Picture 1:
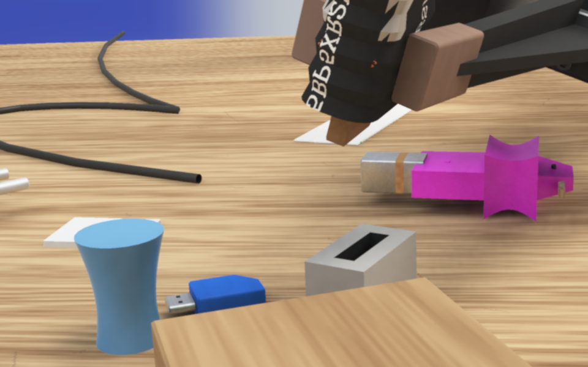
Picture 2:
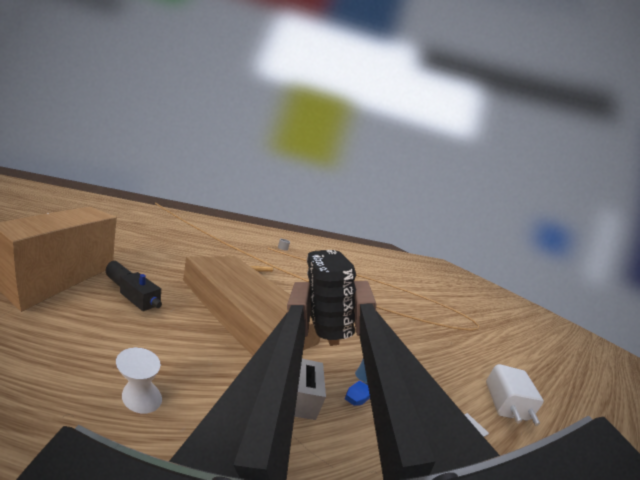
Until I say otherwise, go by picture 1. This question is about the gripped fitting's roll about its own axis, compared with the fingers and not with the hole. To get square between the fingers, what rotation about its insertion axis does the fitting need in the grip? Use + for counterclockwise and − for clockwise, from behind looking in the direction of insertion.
-12°

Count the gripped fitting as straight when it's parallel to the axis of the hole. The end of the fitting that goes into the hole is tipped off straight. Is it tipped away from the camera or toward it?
away

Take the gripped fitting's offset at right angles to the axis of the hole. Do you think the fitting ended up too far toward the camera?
No

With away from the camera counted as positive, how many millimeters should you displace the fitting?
-1 mm

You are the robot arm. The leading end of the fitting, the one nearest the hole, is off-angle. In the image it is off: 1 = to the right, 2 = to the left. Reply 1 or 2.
2

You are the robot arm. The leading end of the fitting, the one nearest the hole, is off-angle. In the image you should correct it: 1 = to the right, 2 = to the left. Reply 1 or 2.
1

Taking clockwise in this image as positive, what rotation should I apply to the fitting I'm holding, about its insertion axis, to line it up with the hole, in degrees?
+8°

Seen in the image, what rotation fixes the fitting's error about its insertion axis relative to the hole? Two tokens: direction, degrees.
clockwise 8

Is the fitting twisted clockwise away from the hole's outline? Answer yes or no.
No

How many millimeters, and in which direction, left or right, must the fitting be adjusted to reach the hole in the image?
3 mm, right

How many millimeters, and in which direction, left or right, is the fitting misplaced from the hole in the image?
3 mm, left

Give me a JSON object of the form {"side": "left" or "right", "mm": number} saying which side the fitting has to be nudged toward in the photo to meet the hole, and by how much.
{"side": "right", "mm": 3}
